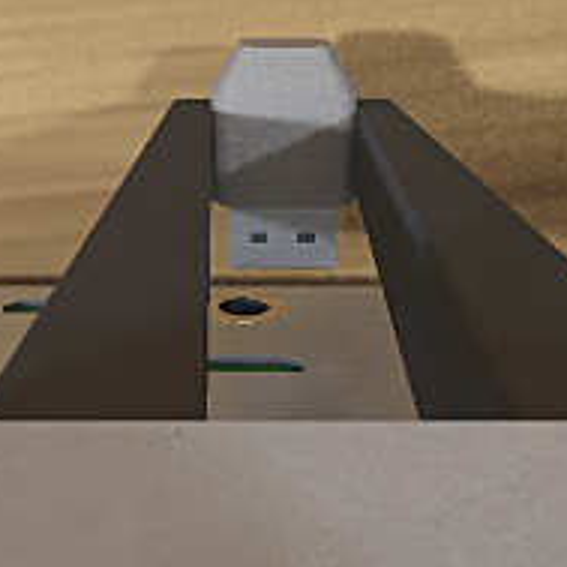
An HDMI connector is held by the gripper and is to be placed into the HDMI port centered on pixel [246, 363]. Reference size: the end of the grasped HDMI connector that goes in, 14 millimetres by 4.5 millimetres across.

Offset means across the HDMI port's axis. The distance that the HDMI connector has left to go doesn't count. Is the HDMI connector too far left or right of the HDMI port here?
right
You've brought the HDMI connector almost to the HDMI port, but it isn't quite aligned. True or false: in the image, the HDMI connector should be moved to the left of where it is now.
True
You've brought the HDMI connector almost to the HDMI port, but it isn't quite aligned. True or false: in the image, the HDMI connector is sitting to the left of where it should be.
False
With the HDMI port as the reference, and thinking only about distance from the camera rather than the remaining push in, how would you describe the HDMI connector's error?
Further from the camera than the target
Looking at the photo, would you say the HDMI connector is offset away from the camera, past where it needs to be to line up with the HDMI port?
Yes
